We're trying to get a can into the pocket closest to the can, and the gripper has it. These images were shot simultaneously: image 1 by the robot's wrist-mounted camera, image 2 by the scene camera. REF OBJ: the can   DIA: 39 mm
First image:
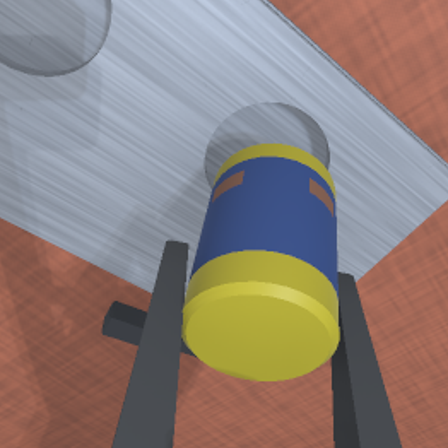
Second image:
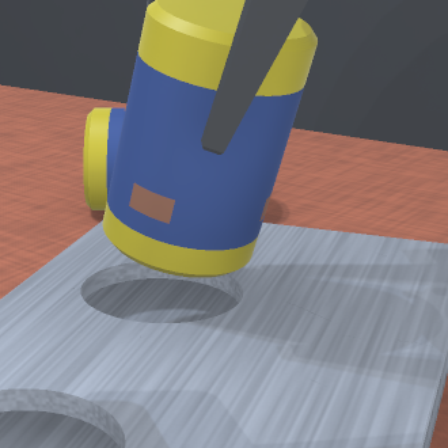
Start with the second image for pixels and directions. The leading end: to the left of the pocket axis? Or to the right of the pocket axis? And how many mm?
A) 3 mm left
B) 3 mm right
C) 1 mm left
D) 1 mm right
B

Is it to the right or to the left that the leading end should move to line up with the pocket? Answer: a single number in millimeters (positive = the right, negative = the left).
-3

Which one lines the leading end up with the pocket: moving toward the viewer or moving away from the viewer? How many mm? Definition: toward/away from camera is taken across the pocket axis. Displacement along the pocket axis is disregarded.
Toward, 2 mm

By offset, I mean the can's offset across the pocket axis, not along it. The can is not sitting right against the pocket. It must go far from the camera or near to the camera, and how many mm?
Near to the camera, by 2 mm.

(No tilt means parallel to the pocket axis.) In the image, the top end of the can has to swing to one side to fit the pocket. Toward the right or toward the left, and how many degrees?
Toward the left, 11.3°

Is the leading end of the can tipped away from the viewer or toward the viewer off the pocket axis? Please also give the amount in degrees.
Away, 6.4 deg

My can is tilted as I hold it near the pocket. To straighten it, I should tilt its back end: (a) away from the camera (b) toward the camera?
a
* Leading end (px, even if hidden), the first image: [274, 193]
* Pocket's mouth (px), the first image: [267, 165]
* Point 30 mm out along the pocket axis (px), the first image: [277, 211]
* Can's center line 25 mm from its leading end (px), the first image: [268, 246]
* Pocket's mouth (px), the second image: [160, 289]
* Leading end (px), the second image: [175, 243]
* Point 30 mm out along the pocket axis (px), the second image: [163, 178]
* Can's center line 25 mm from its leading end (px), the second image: [198, 153]
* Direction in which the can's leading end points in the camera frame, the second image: [-0.13, 0.83, 0.54]
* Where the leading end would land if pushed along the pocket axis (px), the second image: [174, 286]
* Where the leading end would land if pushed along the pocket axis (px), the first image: [270, 175]
